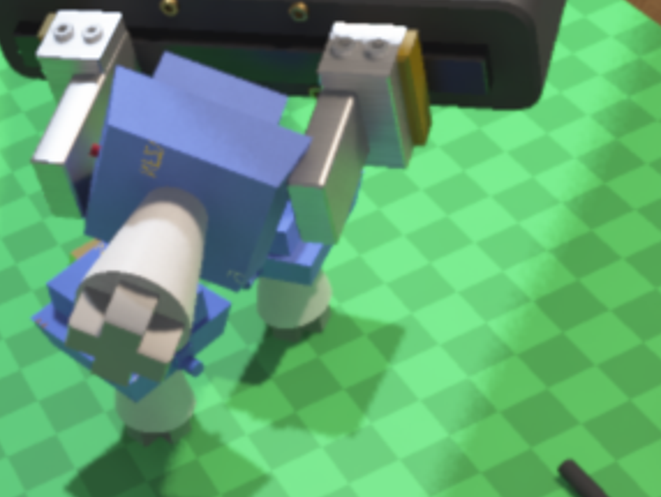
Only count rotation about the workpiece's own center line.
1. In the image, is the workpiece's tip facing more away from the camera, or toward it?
toward

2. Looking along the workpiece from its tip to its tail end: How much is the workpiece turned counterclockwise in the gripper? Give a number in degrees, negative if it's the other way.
-24

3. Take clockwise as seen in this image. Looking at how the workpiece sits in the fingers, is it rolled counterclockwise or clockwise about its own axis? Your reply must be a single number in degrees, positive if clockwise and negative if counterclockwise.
24
